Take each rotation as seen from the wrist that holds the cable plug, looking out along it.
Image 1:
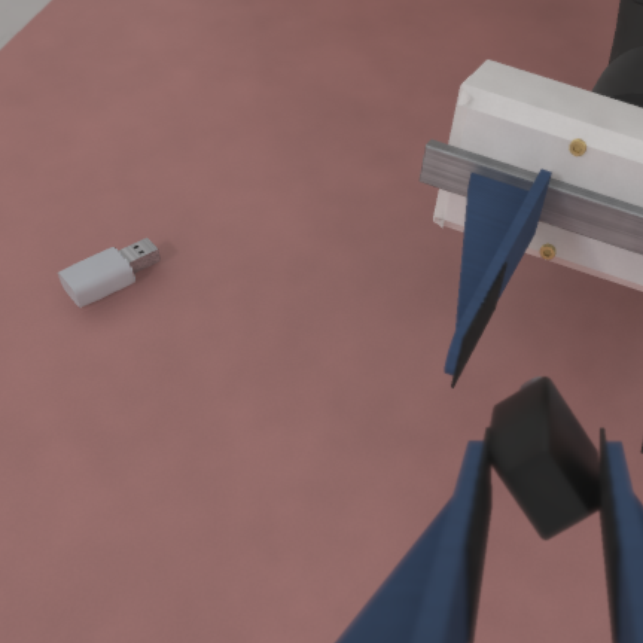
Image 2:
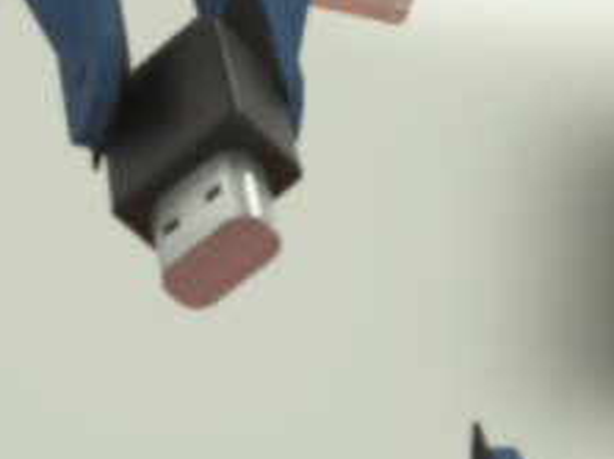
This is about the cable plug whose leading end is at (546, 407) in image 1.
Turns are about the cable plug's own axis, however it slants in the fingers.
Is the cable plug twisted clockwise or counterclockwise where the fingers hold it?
counterclockwise
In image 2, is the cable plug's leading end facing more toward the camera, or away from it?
toward
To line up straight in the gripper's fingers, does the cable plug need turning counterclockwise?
no
